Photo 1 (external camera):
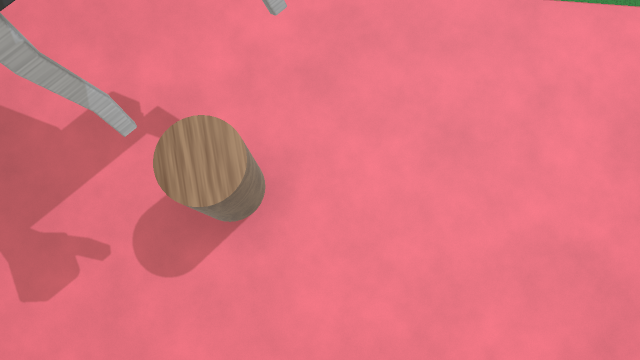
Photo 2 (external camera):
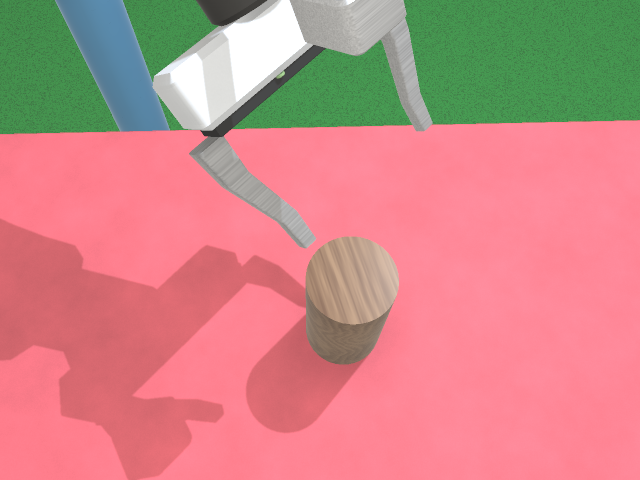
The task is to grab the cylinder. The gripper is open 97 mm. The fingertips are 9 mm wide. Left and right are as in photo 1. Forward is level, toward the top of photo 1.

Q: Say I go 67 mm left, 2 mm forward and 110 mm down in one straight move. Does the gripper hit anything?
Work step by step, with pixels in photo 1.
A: Path of the gripper's tip: (205, 68) to (148, 119)
Height above the table: 164 mm to 54 mm
Nothing is in the way.
Answer: No.
